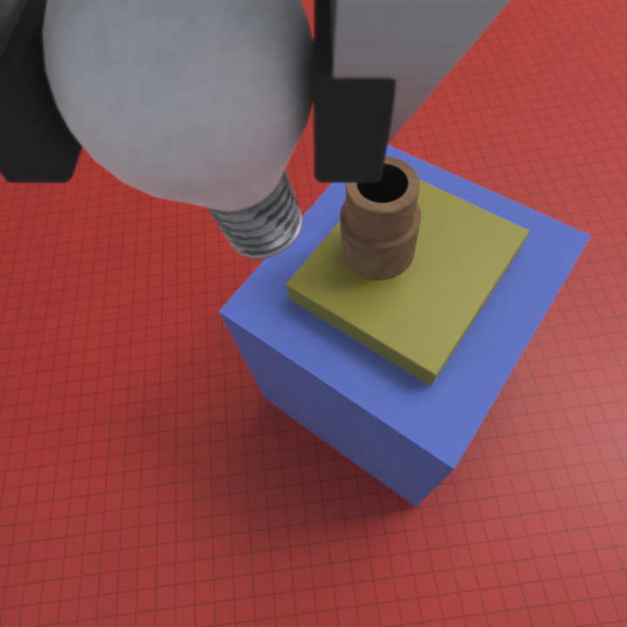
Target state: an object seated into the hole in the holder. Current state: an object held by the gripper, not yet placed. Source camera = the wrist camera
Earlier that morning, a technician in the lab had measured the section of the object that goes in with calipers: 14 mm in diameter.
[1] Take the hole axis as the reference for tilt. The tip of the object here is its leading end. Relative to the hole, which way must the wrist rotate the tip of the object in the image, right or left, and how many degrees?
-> Left, 7.4 degrees

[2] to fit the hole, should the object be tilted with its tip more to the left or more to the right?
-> left

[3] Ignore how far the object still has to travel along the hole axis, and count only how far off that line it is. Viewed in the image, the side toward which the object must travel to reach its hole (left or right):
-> Right

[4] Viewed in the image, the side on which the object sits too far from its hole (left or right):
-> Left

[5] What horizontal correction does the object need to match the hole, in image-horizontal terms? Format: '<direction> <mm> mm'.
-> right 26.2 mm

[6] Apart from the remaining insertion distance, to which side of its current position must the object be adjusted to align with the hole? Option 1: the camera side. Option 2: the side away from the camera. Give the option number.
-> 2
